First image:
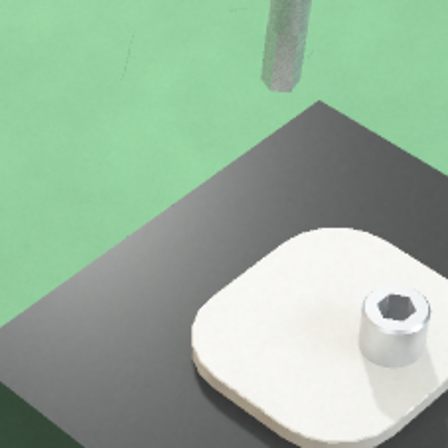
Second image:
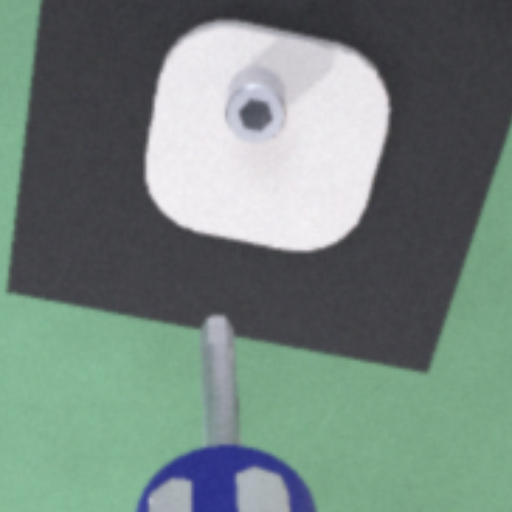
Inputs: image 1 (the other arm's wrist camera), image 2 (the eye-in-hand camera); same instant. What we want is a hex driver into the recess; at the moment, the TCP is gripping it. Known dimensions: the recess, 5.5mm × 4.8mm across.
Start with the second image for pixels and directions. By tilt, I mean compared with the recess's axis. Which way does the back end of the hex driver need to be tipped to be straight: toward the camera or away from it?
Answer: The back end needs to be tipped away from the camera.
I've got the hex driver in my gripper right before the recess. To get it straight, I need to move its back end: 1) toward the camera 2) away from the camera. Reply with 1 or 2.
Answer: 2
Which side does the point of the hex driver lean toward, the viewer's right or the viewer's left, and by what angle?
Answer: The viewer's left, 2°
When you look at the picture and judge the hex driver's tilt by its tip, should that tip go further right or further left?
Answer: The tip should go further right.
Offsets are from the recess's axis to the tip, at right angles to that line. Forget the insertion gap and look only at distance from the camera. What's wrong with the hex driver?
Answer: Too far from the camera.
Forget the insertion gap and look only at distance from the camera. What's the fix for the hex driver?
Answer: Move it toward the camera.
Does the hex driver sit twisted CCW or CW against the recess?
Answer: It sits twisted 12° CCW.
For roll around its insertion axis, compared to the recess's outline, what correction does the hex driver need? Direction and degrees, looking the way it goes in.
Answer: Clockwise 12°
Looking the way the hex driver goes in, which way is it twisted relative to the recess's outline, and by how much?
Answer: Counterclockwise, 12°
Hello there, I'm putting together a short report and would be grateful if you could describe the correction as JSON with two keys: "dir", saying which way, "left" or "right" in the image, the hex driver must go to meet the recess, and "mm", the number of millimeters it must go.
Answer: {"dir": "right", "mm": 5.0}
